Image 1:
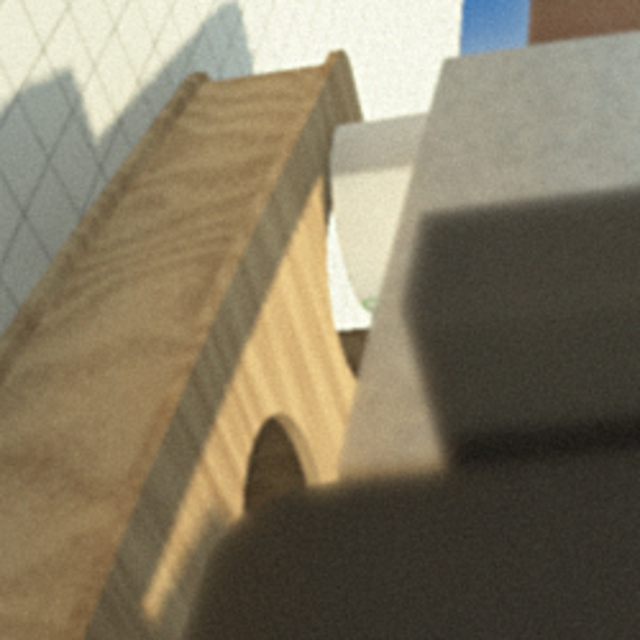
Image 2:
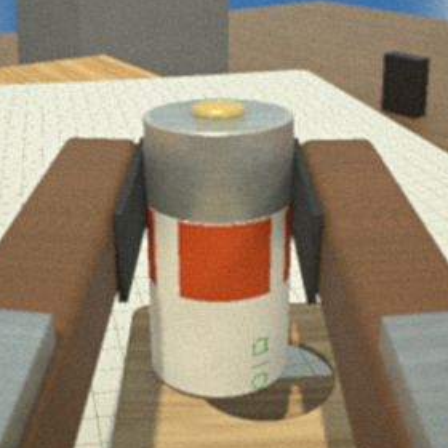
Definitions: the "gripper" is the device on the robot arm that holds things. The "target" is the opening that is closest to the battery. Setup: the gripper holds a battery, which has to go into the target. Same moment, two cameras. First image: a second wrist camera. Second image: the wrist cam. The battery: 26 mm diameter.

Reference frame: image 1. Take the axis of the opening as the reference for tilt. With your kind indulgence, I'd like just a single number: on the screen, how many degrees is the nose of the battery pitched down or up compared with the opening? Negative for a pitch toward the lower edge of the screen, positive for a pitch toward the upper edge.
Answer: -2°
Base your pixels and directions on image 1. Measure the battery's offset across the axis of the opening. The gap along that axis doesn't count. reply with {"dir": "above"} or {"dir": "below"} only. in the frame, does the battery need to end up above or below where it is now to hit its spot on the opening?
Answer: {"dir": "below"}
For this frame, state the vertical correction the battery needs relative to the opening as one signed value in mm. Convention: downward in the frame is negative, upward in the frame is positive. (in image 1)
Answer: -9.5 mm
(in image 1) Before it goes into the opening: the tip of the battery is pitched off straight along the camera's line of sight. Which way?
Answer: Toward the lens
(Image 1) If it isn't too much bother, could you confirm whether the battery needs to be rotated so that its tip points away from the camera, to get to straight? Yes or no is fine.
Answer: Yes
